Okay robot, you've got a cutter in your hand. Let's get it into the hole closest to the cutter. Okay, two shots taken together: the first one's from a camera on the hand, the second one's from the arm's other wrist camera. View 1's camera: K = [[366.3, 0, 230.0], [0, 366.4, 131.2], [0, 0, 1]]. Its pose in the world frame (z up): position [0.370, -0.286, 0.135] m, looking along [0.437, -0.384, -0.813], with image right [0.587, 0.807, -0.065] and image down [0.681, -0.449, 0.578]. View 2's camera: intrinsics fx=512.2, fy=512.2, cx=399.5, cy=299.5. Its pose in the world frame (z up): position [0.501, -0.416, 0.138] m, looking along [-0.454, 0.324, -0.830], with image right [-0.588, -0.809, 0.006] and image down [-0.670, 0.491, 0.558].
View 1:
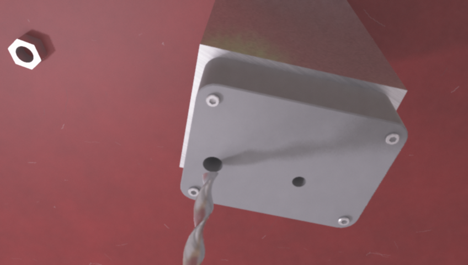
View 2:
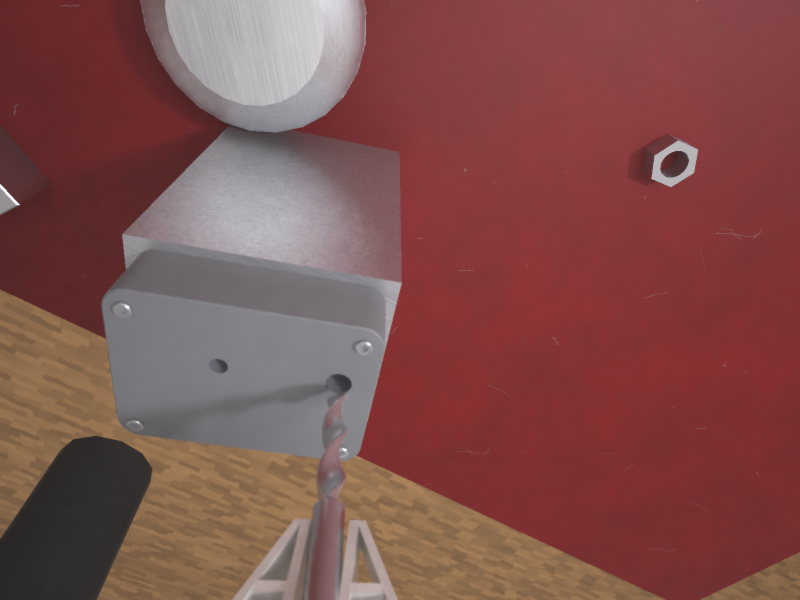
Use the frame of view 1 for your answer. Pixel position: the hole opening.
(212, 164)
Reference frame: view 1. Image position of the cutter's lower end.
(210, 174)
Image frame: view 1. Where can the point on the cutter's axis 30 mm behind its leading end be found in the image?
(193, 256)
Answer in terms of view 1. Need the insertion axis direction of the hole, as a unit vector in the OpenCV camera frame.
[0.07, -0.58, 0.81]
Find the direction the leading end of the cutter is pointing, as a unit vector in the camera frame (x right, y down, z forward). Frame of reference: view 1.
[0.12, -0.71, 0.69]
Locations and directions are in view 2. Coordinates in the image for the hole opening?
(338, 384)
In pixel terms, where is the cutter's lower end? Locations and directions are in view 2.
(337, 397)
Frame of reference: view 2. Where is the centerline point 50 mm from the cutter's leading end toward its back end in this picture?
(324, 563)
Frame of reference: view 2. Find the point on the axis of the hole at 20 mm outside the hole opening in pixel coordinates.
(330, 441)
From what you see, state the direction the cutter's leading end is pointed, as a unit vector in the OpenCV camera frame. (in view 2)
[-0.07, -0.40, 0.91]
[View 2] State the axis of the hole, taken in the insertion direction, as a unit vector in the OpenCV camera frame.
[-0.01, -0.56, 0.83]
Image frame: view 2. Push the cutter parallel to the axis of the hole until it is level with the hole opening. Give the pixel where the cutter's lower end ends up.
(339, 383)
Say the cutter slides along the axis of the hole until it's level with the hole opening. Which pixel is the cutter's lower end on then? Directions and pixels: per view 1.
(212, 164)
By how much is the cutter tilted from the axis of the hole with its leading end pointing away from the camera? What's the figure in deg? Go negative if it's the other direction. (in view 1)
-11
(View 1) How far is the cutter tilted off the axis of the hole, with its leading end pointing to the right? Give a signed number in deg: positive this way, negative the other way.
2
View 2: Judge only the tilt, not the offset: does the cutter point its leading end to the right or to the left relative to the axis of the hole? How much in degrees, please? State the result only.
Left, 2°
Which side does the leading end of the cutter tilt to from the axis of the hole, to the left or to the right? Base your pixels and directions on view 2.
Left
